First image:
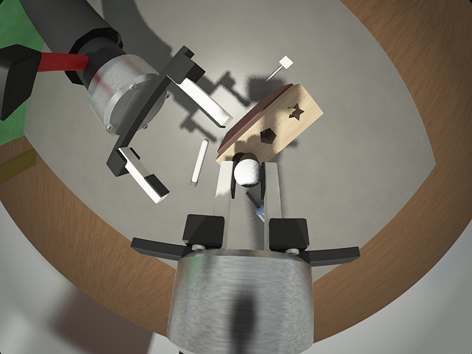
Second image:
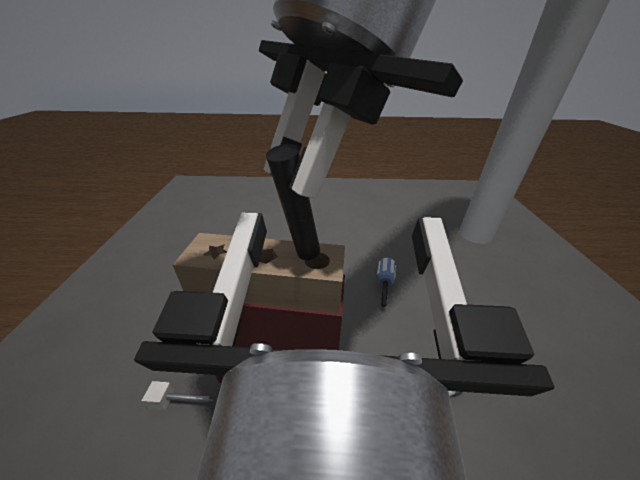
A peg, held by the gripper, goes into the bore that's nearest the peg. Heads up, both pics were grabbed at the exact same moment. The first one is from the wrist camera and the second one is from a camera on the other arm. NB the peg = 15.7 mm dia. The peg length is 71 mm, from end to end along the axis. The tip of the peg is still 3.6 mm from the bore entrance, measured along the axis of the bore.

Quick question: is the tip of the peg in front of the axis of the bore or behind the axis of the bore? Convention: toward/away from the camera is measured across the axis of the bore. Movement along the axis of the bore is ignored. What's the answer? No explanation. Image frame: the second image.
Behind
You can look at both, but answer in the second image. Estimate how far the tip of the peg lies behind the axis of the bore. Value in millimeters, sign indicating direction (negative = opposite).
5
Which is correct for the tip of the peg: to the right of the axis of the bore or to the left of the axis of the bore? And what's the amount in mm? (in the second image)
Left, 6 mm
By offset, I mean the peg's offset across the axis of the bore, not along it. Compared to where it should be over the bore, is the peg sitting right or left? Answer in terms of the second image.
left
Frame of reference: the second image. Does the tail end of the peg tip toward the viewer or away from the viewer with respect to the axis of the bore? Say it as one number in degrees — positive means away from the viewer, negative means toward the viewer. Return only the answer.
-10
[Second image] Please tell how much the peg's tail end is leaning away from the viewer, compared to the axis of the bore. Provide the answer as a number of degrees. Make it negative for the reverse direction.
-10
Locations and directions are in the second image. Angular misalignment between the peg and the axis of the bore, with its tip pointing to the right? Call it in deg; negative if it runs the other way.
9
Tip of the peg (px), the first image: (249, 160)
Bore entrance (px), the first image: (240, 160)
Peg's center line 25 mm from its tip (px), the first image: (248, 163)
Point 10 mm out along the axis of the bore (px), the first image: (240, 164)
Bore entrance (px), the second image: (317, 260)
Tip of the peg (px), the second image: (308, 250)
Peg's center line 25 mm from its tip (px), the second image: (301, 223)
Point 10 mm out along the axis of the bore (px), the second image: (317, 248)
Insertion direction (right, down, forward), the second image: [-0.02, 0.80, 0.60]
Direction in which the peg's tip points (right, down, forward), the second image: [0.14, 0.68, 0.72]
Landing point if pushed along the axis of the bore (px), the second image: (308, 255)
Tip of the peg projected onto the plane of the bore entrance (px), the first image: (248, 159)
